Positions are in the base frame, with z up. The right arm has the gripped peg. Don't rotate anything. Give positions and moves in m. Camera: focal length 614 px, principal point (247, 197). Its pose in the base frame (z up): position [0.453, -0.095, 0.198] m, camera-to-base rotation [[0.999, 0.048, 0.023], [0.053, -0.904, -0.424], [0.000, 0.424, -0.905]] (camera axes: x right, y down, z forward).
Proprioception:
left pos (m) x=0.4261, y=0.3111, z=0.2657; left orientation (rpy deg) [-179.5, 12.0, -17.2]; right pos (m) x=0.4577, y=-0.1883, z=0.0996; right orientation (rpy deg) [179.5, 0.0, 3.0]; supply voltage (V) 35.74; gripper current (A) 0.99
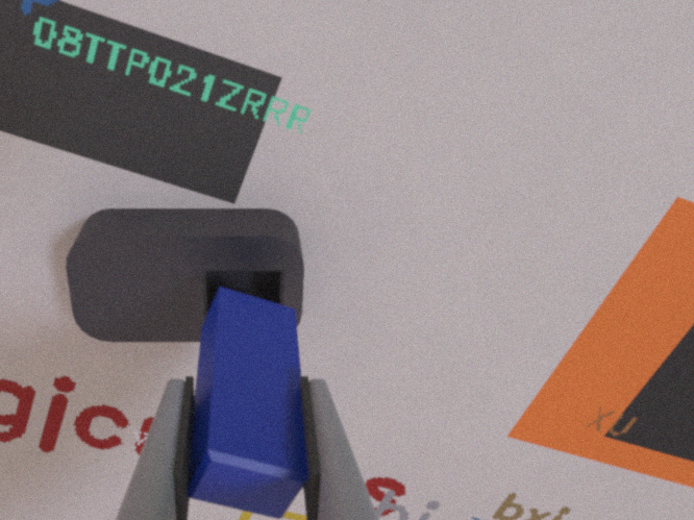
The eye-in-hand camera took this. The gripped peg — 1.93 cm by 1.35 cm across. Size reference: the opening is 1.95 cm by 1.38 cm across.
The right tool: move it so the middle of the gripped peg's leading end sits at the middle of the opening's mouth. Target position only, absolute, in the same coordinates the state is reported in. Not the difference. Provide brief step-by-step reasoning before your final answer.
Now at x=0.4577, y=-0.1883, z=0.0996
Move by x=-0.0011, y=-0.0019, z=-0.0112
x: 0.4577 - 0.0011 = 0.4566
y: -0.1883 - 0.0019 = -0.1902
z: 0.0996 - 0.0112 = 0.0884
So: x=0.4566, y=-0.1902, z=0.0884

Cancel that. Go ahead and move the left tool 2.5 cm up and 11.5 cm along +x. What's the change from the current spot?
x=0.1150, y=0.0000, z=0.0250

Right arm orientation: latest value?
[179.5, 0.0, 3.0]
